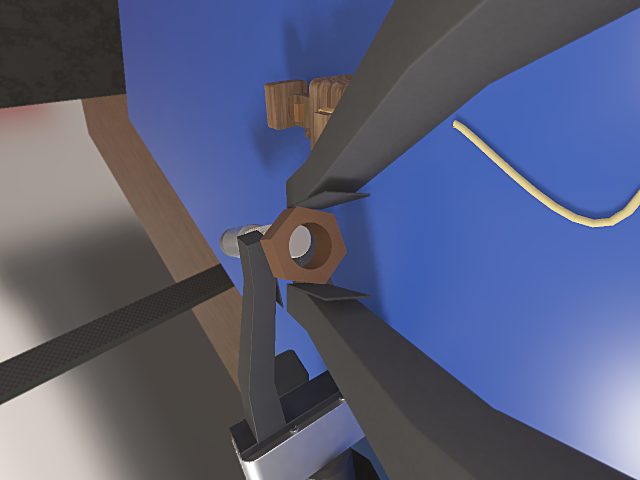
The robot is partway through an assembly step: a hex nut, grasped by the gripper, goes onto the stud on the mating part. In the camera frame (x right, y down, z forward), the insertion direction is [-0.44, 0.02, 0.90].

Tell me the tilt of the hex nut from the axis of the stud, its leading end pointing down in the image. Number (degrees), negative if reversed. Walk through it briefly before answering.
Leading end at [296, 246]
10 mm back along its center line: [306, 245]
If it were straight, that would be at [306, 245]
The difference has a component of 0.0 px down in the image
At about 2.78 px/mm, that's 0.0 / 2.78 = 0.0 mm
Its back end leans asin(0.0 / 10) = 0° that way
Answer: 0
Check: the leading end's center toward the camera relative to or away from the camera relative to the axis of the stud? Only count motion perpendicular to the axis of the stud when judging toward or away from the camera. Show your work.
Leading end at [296, 246], stud at [294, 239]
Gap along the axis ≈ 9.8 mm
Pushed straight on, it lands at [287, 246]
Its miss has a component of 7.5 px toward the camera
Scale that way ≈ 2.26 px/mm
Offset = 7.5 / 2.26 = 3.3 mm
Answer: Toward
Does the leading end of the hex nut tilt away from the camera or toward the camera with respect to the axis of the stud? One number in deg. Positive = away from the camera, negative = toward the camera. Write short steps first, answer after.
Leading end at [296, 246]
10 mm back along its center line: [306, 245]
If it were straight, that would be at [306, 245]
The difference has a component of 0.0 px toward the camera
At about 2.54 px/mm, that's 0.0 / 2.54 = 0.0 mm
Its back end leans asin(0.0 / 10) = 0° that way
Answer: 0
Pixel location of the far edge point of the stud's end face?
[310, 238]
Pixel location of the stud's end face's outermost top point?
[294, 221]
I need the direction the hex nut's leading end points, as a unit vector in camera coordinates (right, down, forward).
[-0.44, 0.02, 0.90]
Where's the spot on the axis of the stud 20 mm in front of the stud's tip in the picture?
[315, 238]
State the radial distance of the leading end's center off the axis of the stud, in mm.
4.3 mm
